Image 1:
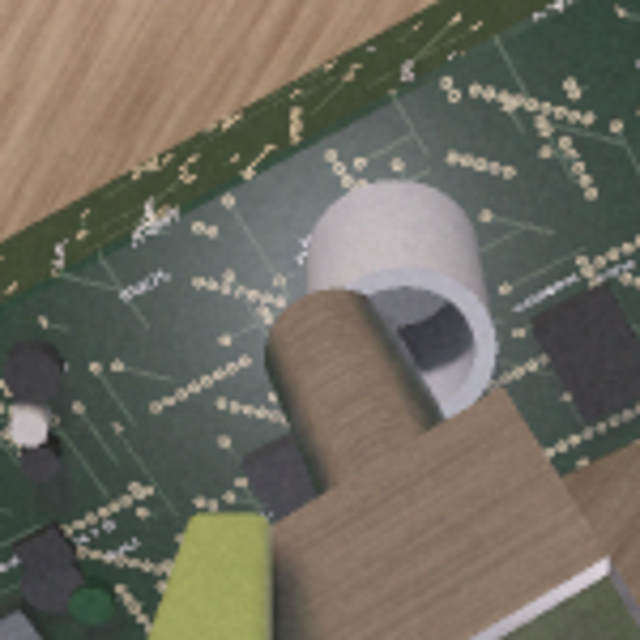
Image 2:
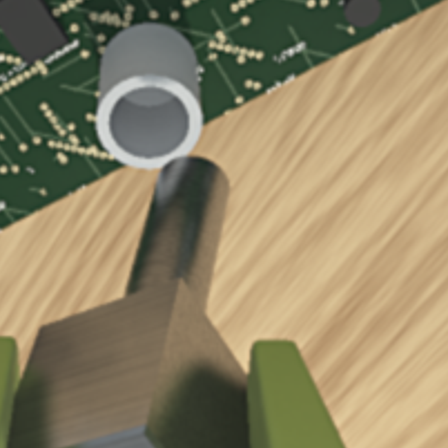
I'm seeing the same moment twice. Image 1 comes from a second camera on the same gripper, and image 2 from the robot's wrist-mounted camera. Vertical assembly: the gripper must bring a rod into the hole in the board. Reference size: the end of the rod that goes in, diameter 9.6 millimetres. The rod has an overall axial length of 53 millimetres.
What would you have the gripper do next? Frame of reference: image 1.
Swing the rod's tail end 10° to the left and 2° away from the viewer, pivoting on its tip. Move the rod 5.2 mm to the right and 5.0 mm away from the viewer. Then push it straight in.
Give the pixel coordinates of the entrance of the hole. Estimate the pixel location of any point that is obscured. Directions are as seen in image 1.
[402, 352]
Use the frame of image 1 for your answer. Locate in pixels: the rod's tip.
[331, 351]
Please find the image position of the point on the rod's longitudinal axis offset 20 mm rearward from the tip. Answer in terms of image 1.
[393, 479]
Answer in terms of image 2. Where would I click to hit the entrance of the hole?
[149, 123]
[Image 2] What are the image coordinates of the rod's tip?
[193, 186]
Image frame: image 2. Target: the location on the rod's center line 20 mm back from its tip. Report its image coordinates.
[168, 285]
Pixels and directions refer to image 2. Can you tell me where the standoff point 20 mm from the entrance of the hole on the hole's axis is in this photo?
[149, 205]
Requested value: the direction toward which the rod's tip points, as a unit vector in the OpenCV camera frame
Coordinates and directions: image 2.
[0.19, -0.63, 0.75]
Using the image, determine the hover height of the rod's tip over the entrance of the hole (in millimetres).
8.7
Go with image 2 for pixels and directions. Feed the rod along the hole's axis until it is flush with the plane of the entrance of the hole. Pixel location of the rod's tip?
[191, 152]
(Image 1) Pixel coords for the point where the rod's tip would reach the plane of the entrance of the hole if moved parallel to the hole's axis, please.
[328, 297]
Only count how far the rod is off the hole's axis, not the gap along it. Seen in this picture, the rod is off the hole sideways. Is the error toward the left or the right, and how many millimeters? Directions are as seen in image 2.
Toward the right, 5.5 mm
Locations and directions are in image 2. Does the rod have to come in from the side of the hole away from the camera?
Yes
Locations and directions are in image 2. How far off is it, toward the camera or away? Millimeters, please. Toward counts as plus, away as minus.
-4.7 mm
